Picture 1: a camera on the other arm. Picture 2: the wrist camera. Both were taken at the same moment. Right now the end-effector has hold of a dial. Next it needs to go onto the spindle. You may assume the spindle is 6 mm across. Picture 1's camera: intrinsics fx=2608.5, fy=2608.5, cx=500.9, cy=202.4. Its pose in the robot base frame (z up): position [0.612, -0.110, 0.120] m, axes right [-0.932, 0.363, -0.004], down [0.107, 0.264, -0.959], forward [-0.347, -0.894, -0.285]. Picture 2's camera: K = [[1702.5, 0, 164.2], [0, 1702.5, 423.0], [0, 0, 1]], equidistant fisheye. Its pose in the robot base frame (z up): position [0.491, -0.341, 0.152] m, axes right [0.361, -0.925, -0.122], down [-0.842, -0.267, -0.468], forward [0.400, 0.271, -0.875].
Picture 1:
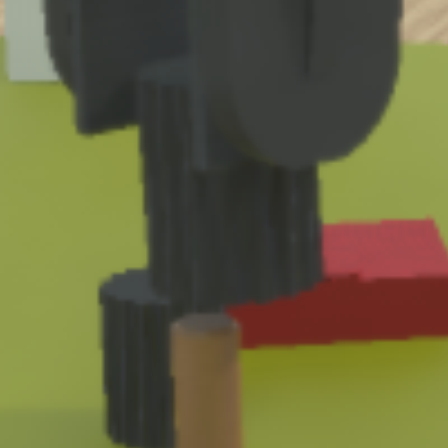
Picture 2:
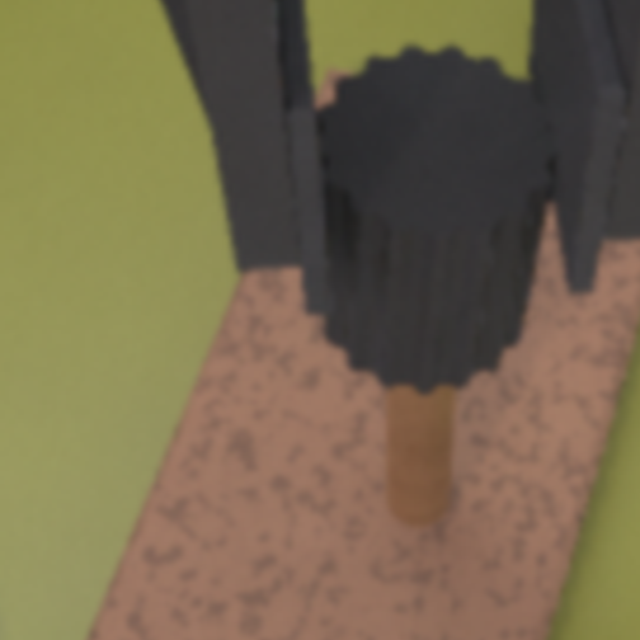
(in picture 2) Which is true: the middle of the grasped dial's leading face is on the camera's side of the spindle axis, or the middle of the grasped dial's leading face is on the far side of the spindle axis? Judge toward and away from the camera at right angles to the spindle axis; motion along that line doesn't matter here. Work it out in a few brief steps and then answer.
Picture 2: lower end at (421, 301), spindle at (422, 283)
Picture 1: lower end at (237, 281), spindle at (205, 321)
Let g be the gap along the axis, d the offset away from picture 2's camera, and s the offset to the right in picture 2
s ≈ -0.1 mm
In picture 2 it looks -1.2 mm out along the axis: 0.54 g + 0.84 d = -1.2
In picture 1 it looks 3.4 mm out along the axis: 0.95 g - 0.17 d + 0.28 s = 3.4
Solving: g = 3.0 mm, d = -3.4 mm
So: Camera's side
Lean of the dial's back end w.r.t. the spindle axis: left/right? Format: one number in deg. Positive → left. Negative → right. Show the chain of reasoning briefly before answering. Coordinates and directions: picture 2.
Lower end at (421, 301)
10 mm back along its center line: (429, 221)
If it were straight, that would be at (422, 222)
The difference has a component of 6.8 px right
At about 14.9 px/mm, that's 6.8 / 14.9 = 0.5 mm
Its back end leans asin(0.5 / 10) = 3° that way, so its lower end points left
So: -3
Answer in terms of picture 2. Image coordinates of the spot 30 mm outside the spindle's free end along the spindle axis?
(424, 15)
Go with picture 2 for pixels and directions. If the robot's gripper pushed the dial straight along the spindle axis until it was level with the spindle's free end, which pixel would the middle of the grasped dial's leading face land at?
(421, 323)
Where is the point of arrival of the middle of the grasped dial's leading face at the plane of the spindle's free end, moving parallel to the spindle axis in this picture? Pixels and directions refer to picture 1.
(238, 313)
